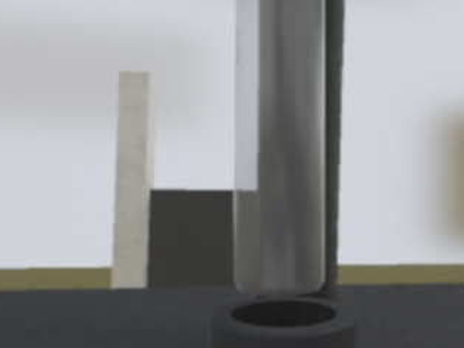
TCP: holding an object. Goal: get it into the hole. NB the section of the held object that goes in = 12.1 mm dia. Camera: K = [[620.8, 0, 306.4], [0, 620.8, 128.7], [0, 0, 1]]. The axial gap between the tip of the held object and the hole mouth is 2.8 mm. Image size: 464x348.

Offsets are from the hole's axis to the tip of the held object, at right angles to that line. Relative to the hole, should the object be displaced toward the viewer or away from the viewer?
Toward the viewer
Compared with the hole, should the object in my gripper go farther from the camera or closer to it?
It should go closer to the camera.
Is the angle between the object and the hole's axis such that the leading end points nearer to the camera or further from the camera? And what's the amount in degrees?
0.0 degrees
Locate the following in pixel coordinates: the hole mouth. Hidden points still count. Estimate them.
(283, 312)
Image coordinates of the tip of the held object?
(279, 286)
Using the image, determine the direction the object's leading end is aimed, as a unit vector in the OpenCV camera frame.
[0.00, 1.00, -0.04]
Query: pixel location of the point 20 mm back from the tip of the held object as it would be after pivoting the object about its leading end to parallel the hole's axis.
(279, 137)
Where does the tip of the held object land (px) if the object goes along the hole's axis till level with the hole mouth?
(279, 308)
